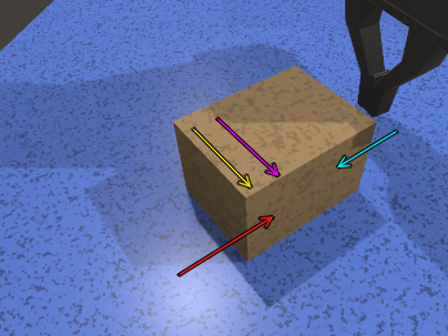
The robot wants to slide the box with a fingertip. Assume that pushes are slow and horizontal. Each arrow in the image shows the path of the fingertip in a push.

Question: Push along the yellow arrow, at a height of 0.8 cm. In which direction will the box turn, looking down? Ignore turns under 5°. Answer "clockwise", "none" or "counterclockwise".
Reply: counterclockwise
